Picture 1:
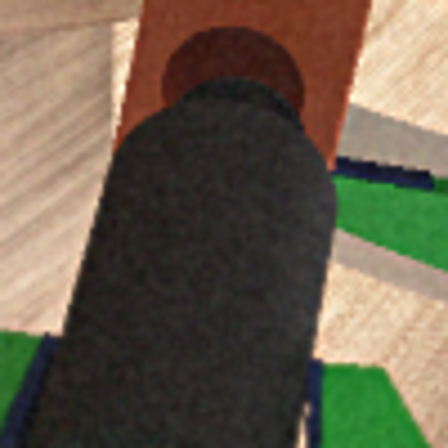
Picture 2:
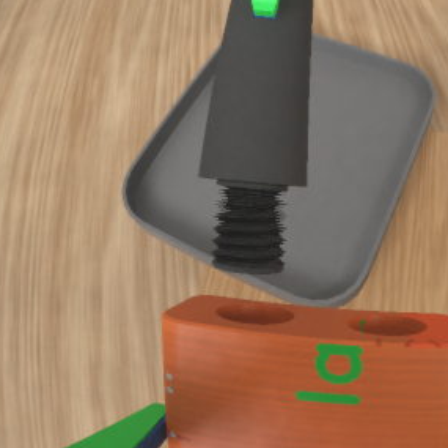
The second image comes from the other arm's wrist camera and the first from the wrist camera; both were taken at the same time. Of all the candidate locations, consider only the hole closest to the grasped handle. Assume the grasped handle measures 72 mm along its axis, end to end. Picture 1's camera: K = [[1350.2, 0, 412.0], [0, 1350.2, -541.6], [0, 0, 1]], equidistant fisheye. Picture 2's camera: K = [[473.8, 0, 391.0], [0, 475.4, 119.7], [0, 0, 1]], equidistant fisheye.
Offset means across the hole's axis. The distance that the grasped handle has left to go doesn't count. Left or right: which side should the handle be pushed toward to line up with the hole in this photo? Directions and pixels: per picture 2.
right
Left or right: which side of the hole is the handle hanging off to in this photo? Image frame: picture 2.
left
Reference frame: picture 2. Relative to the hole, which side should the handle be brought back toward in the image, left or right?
Right
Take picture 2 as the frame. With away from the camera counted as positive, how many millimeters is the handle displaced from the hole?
-1.1 mm
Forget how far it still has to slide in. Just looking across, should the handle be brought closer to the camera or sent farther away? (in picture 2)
farther away
